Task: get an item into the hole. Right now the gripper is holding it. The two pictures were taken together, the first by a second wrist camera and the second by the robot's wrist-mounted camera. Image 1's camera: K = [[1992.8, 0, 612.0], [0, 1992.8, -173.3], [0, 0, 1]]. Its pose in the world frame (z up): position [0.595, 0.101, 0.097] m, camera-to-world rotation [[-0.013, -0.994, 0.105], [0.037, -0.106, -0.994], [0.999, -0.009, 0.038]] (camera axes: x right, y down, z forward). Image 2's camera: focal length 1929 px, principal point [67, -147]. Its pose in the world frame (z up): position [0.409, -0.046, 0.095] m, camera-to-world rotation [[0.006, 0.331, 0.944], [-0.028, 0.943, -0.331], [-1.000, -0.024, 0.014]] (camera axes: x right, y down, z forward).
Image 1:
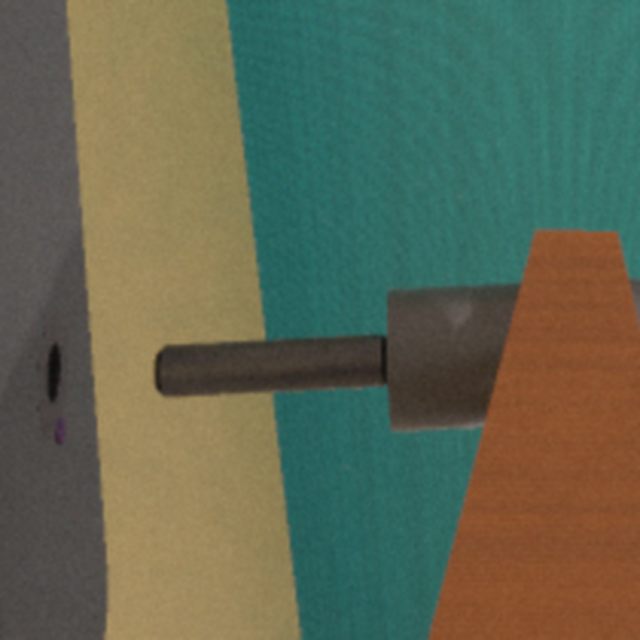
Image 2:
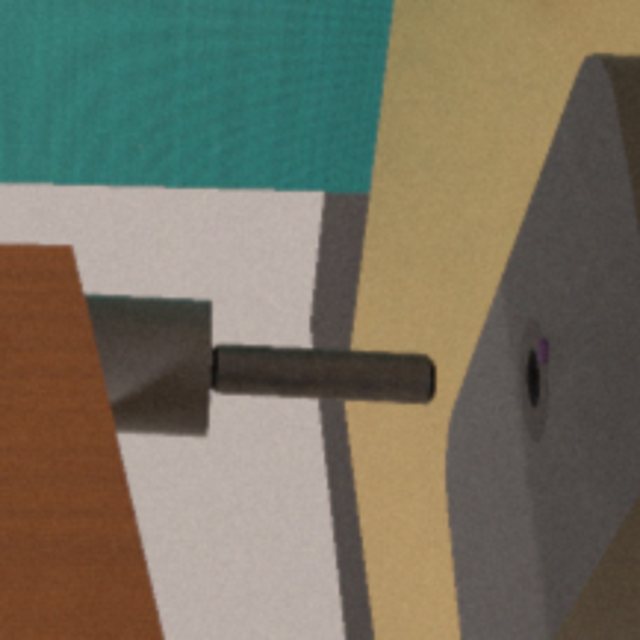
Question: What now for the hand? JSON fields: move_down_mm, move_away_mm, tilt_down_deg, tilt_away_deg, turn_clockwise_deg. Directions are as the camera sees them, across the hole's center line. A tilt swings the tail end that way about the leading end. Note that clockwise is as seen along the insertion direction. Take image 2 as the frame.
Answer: {"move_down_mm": -0.3, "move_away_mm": 0.1, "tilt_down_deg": 1, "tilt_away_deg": -2, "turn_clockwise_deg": 0}
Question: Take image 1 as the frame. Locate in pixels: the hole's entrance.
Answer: [53, 372]
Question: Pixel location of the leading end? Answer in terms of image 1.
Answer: [156, 371]
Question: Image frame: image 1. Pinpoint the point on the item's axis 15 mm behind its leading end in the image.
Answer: [351, 361]
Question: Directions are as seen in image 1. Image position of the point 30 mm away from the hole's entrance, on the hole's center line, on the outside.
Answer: [442, 365]
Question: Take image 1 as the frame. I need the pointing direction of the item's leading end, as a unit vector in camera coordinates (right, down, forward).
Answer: [-1.00, 0.04, -0.06]
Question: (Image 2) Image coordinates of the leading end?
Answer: [434, 379]
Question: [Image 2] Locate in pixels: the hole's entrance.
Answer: [533, 378]
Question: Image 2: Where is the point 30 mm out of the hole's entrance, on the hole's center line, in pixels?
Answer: [159, 368]
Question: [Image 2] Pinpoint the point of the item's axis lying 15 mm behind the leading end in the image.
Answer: [246, 370]
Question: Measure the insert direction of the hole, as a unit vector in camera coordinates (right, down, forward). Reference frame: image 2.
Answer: [1.00, 0.02, -0.01]
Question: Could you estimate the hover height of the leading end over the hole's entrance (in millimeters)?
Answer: 8.0
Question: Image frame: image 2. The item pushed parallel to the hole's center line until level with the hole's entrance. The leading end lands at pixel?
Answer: [534, 382]
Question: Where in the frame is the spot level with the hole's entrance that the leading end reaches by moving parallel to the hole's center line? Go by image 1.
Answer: [52, 373]
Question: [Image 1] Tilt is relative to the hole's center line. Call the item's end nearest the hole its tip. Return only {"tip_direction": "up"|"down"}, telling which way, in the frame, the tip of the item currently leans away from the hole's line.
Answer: {"tip_direction": "down"}
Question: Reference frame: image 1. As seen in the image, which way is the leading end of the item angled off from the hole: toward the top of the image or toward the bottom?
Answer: bottom
